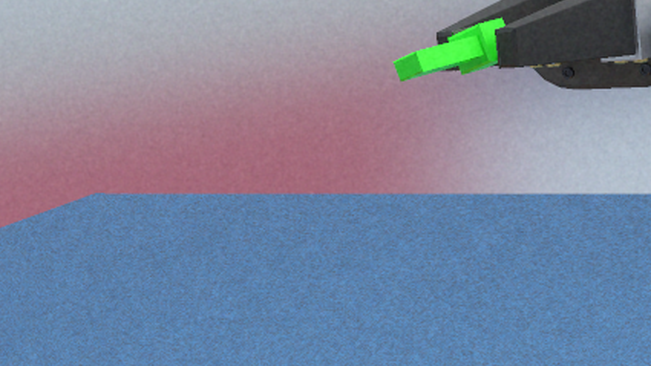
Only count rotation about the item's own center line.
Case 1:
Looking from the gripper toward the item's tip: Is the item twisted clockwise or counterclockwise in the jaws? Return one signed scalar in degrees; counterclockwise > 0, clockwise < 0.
-18
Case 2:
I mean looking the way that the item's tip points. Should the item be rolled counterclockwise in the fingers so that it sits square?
yes
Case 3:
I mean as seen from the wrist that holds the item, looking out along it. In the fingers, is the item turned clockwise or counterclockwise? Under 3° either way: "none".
clockwise
